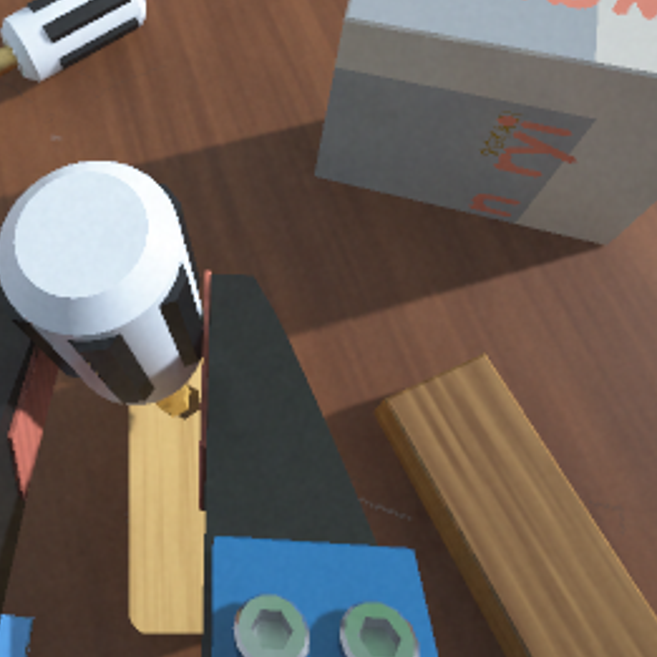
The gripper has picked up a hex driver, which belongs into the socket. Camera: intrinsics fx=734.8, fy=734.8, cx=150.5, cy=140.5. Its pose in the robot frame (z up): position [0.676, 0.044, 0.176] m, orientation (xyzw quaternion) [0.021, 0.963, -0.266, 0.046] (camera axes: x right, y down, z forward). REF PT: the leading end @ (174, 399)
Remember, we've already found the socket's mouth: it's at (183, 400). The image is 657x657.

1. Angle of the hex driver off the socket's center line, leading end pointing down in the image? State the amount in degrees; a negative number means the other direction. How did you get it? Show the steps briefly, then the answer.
Leading end at (174, 399)
50 mm back along its center line: (133, 326)
If it were straight, that would be at (149, 327)
The difference has a component of 1.4 px up in the image
At about 6.76 px/mm, that's 1.4 / 6.76 = 0.2 mm
Its upper end leans asin(0.2 / 50) = 0° that way
Final answer: 0
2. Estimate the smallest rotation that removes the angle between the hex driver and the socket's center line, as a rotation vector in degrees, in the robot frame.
[0, -3, 0]
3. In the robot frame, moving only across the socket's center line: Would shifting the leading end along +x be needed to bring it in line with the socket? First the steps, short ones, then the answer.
Move right ≈ 1.6 mm, along [-1.00, 0.02, 0.00]
Move down in the image ≈ -1.0 mm, along [0.02, 1.00, 0.00]
x: 1.6 × -1.0 + -1.0 × 0.02 = -1.6 mm
Final answer: no
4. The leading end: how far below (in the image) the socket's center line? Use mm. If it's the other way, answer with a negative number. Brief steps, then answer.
Leading end at (174, 399), socket at (183, 400)
Gap along the axis ≈ 5.8 mm
Pushed straight in, it lands at (176, 405)
Its miss has a component of 4.9 px down in the image
Scale that way ≈ 4.93 px/mm
Offset = 4.9 / 4.93 = 1.0 mm
Final answer: 1.0
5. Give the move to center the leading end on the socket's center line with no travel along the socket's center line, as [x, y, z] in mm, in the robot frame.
[-1.6, -1.0, 0.0]
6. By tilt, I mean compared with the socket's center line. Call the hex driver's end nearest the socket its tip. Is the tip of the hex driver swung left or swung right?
It's swung right.
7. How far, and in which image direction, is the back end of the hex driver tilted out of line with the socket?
3° to the left
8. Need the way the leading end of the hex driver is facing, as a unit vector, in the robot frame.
[-0.05, 0.00, -1.00]
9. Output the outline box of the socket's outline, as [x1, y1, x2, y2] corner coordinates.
[167, 382, 199, 418]
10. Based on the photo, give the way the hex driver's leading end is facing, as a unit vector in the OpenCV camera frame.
[0.15, 0.51, 0.85]
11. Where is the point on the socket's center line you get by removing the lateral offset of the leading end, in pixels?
(181, 394)
